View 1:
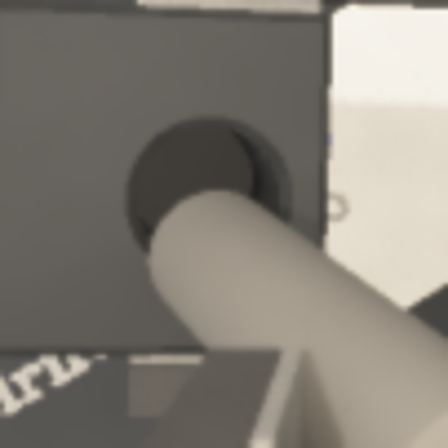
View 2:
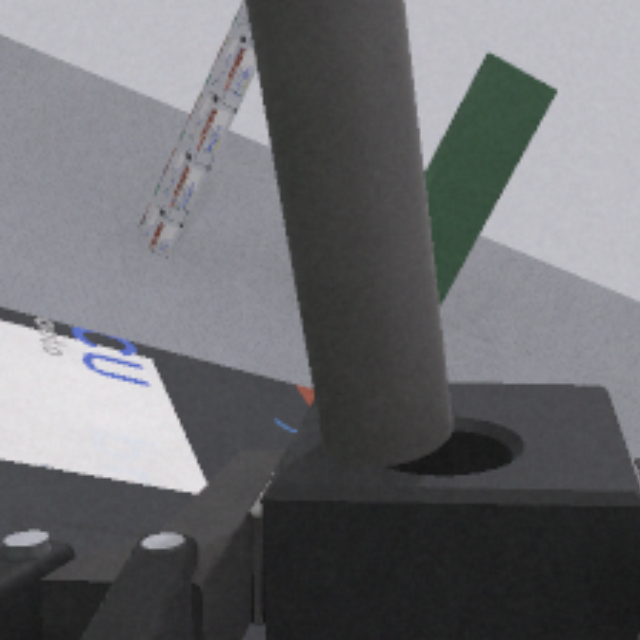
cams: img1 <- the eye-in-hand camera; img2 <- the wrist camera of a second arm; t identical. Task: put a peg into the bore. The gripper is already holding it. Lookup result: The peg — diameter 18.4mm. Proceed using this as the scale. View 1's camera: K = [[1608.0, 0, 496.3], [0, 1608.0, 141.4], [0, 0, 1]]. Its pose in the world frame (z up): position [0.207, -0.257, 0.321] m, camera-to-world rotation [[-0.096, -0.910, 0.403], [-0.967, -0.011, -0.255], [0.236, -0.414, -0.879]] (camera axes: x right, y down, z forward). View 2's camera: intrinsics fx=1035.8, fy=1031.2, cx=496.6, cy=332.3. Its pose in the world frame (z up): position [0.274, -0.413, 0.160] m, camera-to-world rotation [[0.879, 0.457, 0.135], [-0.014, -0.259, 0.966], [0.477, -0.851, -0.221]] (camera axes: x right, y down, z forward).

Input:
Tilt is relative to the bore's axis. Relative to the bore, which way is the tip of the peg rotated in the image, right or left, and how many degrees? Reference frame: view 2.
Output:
Right, 7 degrees
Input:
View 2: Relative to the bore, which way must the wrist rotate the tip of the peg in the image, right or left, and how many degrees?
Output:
Left, 7 degrees
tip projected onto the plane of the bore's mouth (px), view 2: (388, 444)
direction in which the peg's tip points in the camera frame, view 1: [-0.40, -0.15, 0.90]
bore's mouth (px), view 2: (443, 443)
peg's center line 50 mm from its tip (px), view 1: (324, 353)
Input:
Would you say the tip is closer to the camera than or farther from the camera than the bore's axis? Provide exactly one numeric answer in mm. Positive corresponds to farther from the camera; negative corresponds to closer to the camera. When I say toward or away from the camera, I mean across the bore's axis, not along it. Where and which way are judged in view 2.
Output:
-0.2
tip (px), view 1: (215, 255)
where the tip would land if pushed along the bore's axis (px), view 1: (214, 254)
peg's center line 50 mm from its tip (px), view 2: (336, 74)
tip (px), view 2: (388, 432)
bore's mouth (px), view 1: (210, 199)
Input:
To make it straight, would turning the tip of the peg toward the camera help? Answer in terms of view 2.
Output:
Yes
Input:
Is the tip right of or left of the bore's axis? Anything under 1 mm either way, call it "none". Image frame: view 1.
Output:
none
